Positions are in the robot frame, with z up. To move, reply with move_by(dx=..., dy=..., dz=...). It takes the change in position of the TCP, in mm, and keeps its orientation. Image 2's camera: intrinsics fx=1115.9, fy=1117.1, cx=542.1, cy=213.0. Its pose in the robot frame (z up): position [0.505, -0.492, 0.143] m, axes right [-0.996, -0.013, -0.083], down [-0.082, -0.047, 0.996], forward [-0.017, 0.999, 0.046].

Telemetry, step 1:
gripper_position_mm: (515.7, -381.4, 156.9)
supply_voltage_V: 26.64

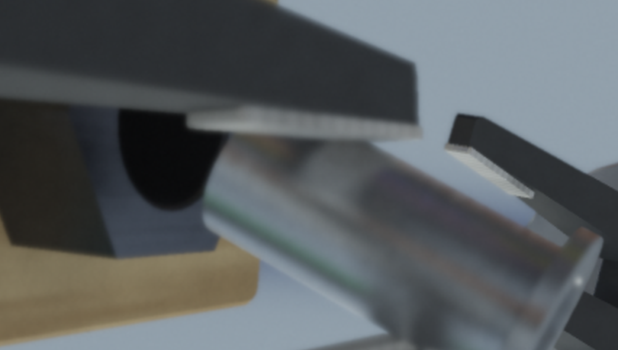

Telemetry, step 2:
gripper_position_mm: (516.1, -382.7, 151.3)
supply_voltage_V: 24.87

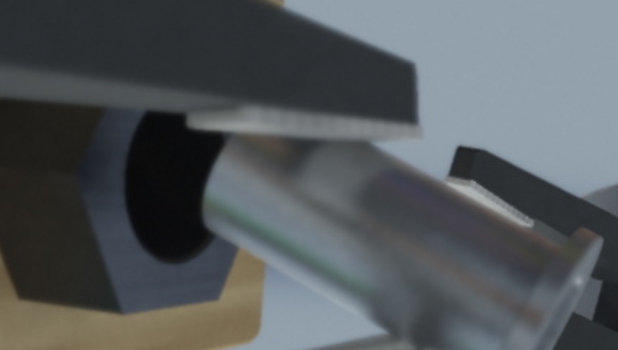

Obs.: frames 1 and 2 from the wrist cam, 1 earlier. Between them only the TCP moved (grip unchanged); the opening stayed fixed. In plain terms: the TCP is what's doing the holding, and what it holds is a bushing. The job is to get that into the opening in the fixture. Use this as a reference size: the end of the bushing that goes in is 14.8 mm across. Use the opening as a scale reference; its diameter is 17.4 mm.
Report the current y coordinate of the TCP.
-382.7
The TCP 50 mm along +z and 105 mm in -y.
move_by(dx=0.0, dy=-105.0, dz=50.0)
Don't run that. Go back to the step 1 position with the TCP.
move_by(dx=-0.4, dy=1.3, dz=5.6)
